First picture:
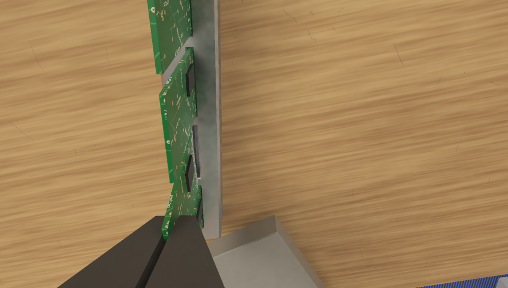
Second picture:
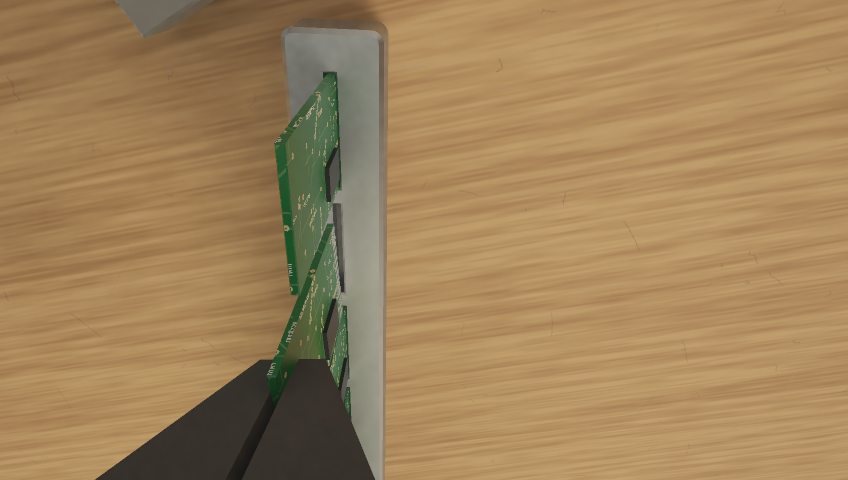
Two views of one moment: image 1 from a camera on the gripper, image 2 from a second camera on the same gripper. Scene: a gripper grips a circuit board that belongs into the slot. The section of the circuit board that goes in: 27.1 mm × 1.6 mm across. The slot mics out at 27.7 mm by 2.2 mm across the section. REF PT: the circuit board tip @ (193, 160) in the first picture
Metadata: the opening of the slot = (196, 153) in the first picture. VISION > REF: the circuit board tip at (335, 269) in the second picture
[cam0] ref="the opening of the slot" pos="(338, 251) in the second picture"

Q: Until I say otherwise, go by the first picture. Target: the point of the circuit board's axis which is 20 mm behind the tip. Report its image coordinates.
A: (186, 190)
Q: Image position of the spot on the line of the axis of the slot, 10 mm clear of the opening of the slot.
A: (193, 166)
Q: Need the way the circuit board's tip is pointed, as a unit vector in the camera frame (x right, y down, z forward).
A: [-0.05, -0.52, 0.85]
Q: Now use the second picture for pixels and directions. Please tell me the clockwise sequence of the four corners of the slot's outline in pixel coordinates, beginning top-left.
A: (332, 204), (340, 205), (344, 293), (336, 293)
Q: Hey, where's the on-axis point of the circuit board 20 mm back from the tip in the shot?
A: (320, 319)
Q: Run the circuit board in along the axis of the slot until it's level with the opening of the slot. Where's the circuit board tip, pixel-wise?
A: (339, 255)
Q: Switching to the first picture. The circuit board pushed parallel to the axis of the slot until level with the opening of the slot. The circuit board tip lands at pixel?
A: (195, 151)
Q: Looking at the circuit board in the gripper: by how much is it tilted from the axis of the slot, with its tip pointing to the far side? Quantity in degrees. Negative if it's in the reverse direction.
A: 0
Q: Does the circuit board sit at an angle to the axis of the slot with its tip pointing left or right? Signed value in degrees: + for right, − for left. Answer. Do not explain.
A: -1
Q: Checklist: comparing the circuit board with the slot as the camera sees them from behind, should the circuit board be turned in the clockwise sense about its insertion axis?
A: Yes
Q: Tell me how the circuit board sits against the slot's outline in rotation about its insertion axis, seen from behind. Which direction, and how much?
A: Counterclockwise, 3 degrees
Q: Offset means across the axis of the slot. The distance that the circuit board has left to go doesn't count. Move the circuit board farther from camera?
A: Yes
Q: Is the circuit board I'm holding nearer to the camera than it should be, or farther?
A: It's nearer than it should be.
